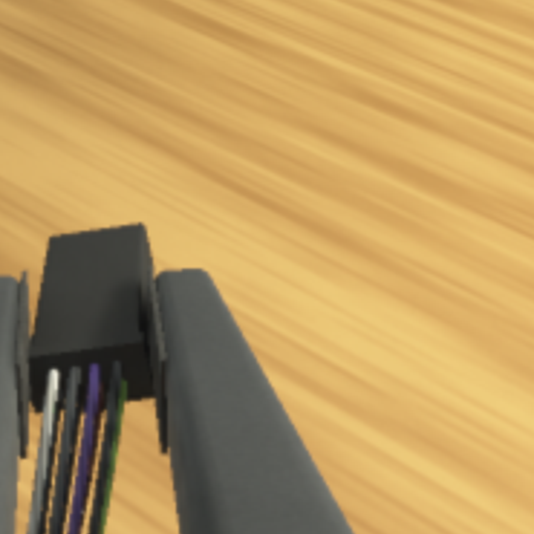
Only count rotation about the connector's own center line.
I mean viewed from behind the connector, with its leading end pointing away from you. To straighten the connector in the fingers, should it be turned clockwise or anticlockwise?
Clockwise
